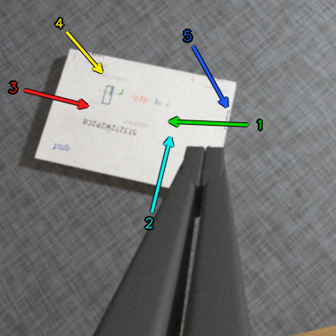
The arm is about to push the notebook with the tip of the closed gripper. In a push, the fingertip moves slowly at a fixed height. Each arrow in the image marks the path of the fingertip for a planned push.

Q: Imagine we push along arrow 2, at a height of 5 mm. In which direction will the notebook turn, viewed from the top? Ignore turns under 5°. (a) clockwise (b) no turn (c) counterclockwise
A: c
